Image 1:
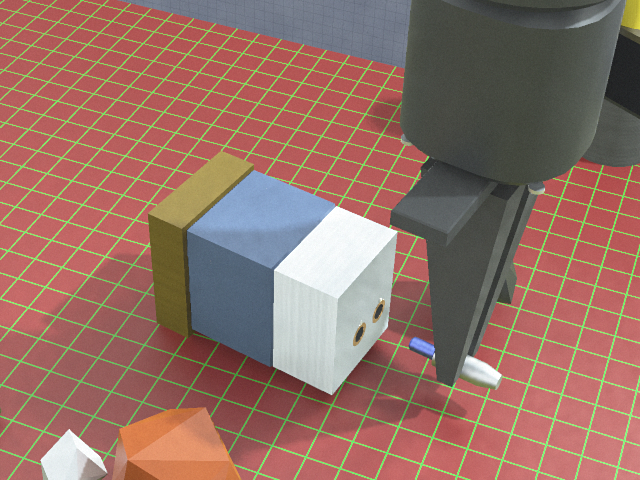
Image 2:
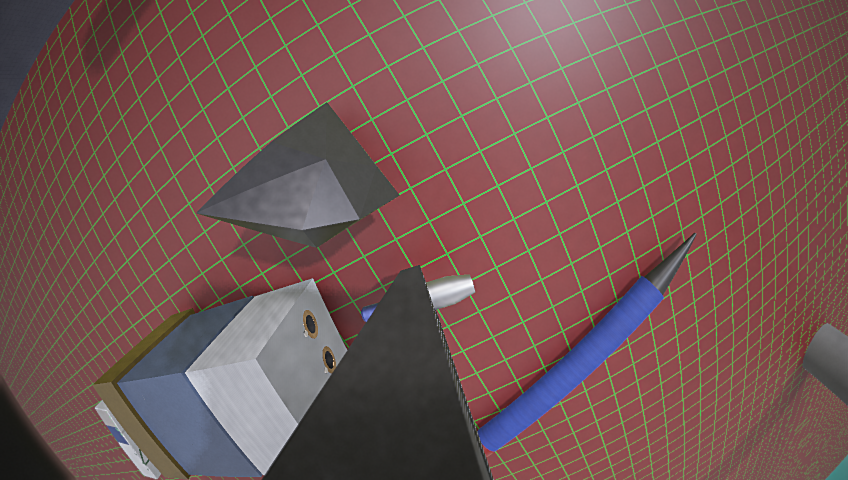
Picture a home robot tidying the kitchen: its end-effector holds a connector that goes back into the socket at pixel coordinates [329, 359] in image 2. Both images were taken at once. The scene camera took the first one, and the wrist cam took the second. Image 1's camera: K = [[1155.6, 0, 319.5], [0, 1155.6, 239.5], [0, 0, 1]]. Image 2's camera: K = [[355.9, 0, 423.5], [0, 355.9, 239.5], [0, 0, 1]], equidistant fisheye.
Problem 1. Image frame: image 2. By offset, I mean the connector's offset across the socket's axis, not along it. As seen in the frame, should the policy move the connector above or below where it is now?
Below
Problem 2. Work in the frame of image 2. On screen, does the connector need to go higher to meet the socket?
No
